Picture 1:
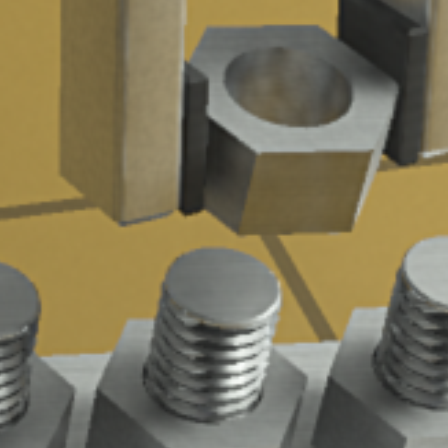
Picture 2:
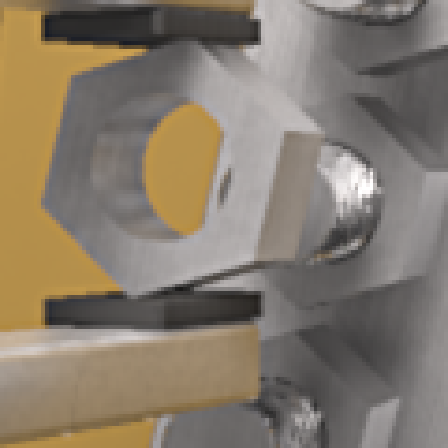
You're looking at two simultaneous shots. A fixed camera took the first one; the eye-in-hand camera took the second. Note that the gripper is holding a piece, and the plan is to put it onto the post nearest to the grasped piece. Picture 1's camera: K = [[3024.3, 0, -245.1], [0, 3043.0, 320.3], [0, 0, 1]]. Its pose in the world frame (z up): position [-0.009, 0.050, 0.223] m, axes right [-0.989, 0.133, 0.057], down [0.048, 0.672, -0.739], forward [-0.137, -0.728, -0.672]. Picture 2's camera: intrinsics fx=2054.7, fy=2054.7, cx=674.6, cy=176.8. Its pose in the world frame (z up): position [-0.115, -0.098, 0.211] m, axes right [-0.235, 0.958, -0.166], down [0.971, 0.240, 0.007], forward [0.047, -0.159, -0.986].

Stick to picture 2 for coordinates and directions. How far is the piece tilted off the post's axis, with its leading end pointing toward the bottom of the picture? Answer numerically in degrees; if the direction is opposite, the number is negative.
1

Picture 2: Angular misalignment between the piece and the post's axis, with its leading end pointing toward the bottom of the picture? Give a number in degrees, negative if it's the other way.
1

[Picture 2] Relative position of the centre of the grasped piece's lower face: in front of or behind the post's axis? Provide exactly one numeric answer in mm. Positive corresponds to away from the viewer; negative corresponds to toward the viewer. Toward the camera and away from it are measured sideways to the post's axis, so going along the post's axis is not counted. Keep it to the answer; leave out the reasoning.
1.3

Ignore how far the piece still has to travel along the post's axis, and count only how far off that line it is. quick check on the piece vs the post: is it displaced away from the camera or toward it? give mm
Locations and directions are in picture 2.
away from the camera, 1.3 mm

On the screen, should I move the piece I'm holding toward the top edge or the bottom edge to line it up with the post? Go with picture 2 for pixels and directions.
bottom

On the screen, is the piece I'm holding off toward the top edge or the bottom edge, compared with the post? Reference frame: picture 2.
top
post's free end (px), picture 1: [223, 283]
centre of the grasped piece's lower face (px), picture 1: [267, 171]
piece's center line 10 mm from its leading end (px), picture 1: [287, 88]
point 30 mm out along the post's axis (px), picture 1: [276, 38]
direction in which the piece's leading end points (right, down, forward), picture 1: [-0.08, 0.74, 0.66]
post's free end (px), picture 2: [275, 205]
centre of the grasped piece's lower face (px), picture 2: [209, 169]
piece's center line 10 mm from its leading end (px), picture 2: [162, 167]
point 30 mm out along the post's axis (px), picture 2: [138, 213]
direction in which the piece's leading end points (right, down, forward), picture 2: [0.17, 0.01, 0.99]
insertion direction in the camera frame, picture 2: [0.17, -0.01, 0.99]
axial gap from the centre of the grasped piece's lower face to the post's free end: 12.3 mm
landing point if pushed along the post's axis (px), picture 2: [260, 169]
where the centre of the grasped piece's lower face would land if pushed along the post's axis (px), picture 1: [246, 267]

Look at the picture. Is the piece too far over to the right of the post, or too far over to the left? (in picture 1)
right

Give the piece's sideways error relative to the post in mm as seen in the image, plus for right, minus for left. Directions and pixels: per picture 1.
+1.9 mm
